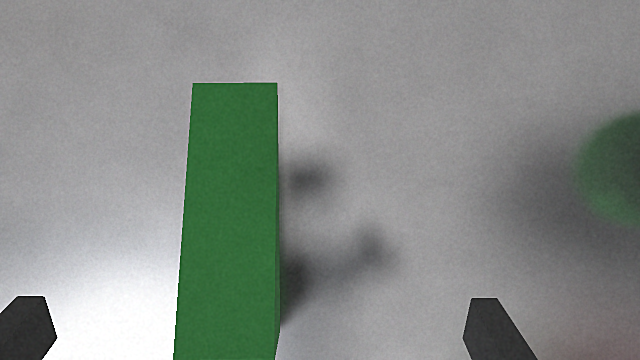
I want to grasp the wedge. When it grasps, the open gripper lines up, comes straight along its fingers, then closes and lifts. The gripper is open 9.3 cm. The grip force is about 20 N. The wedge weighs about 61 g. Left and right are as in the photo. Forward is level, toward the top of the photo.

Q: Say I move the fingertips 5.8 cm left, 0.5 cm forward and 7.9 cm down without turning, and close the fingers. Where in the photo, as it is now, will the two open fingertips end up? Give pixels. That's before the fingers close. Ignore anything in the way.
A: (22, 243) and (254, 245)

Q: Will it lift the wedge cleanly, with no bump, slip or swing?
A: No.
